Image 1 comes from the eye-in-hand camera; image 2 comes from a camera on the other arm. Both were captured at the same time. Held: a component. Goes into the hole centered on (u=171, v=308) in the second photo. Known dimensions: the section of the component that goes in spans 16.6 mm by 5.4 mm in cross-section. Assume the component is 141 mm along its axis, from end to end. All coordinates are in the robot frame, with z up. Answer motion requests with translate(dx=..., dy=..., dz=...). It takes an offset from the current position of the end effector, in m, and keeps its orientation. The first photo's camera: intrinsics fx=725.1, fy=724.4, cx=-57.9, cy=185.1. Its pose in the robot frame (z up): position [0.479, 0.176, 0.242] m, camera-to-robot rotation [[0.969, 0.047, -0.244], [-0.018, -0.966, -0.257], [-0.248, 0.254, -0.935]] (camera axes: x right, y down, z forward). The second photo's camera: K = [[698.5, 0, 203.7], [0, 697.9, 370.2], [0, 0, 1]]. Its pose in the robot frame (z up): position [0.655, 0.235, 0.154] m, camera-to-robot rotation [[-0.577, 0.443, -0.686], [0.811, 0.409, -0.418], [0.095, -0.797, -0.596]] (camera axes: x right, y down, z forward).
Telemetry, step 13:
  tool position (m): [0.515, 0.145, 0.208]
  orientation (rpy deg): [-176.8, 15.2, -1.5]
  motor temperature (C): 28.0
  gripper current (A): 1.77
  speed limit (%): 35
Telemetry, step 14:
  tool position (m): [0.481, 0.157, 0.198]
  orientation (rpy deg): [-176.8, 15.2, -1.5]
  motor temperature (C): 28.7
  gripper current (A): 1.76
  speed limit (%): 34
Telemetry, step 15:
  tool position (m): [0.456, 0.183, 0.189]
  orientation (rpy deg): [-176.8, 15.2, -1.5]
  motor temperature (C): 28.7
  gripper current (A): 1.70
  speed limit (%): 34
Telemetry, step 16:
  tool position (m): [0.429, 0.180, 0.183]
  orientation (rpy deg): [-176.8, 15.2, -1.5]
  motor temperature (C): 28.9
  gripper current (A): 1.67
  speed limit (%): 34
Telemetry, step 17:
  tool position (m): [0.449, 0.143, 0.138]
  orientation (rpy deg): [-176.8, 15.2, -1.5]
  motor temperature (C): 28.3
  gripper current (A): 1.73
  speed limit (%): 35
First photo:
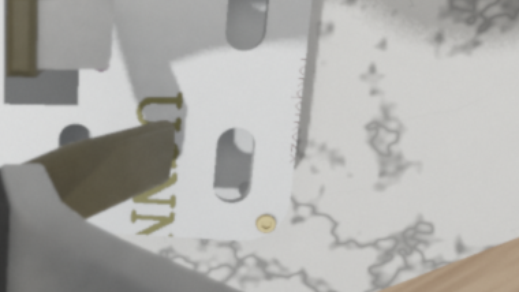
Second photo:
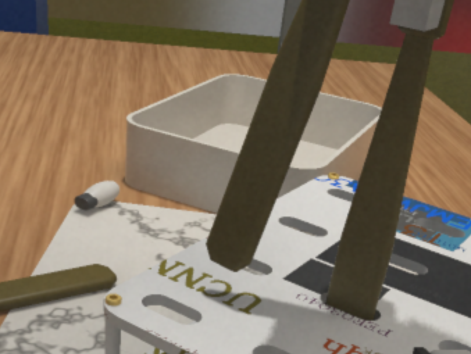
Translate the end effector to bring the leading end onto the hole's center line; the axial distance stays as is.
translate(dx=0.018, dy=-0.006, dz=0.000)

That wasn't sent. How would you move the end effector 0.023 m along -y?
translate(dx=0.000, dy=-0.023, dz=0.000)
